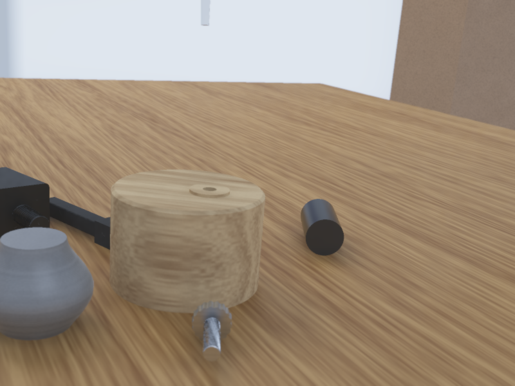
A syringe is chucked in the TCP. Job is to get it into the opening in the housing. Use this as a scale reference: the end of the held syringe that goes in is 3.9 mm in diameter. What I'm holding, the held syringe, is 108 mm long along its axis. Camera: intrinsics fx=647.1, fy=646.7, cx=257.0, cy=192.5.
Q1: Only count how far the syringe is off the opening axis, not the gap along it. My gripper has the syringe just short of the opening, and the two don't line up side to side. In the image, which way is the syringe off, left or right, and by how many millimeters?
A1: Left, 5.5 mm

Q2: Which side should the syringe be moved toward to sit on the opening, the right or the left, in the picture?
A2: right

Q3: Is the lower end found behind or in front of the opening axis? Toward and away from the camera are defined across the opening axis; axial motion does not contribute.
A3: In front

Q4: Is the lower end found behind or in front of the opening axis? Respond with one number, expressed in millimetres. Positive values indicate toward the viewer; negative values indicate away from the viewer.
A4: 7.8

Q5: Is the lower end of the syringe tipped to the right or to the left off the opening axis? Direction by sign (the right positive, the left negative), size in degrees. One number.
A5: 2

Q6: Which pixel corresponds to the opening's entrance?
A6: x=209, y=189

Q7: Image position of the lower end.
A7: x=204, y=25

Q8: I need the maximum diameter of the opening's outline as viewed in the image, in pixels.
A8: 14 px

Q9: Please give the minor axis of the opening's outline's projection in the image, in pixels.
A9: 4 px

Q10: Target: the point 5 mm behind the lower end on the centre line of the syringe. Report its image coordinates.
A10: x=205, y=11

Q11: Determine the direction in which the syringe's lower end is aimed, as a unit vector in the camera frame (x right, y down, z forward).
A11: [-0.03, 0.99, 0.14]

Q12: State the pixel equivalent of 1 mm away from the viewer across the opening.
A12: 0.7

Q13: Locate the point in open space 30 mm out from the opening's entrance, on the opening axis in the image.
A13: x=213, y=117

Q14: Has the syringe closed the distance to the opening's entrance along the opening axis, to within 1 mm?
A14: No

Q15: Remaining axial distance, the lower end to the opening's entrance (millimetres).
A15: 66.1 mm

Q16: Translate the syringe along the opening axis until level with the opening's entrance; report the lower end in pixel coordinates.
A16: x=196, y=193
